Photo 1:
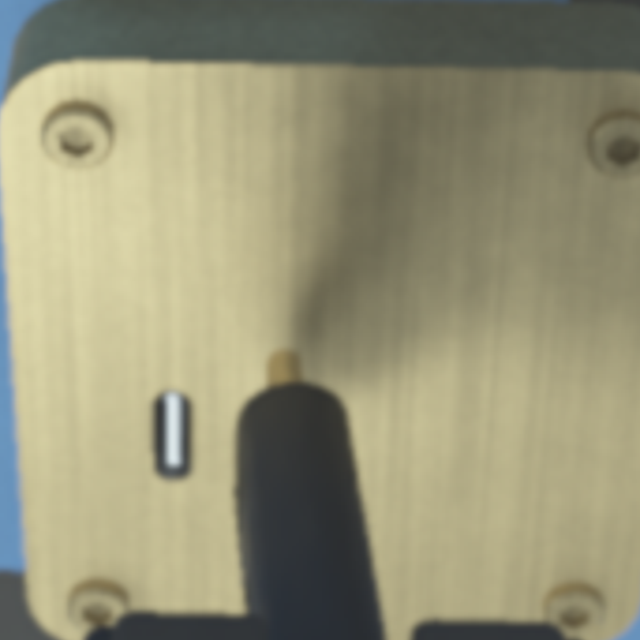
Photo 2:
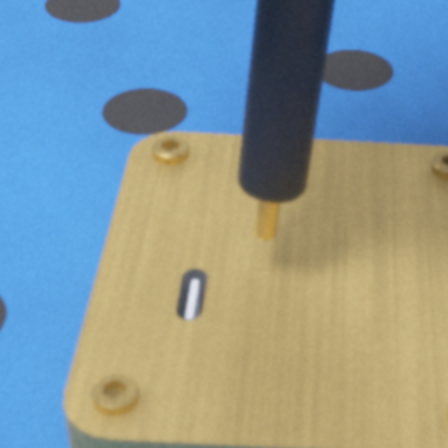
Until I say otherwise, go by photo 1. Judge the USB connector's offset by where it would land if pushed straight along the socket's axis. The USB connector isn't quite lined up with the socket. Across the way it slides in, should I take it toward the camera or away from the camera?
away
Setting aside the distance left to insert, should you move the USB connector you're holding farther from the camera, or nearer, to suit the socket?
Farther
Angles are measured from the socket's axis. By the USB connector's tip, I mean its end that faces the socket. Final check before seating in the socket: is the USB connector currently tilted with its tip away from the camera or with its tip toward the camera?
It is tilted with its tip 3.1° away from the camera.
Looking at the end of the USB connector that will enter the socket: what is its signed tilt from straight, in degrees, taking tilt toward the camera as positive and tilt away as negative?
-3.1°
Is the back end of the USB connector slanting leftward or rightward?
It slants rightward.
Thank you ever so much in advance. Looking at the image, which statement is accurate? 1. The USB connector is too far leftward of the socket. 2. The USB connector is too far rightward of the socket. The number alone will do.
2
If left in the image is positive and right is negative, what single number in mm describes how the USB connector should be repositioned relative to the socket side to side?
+8 mm
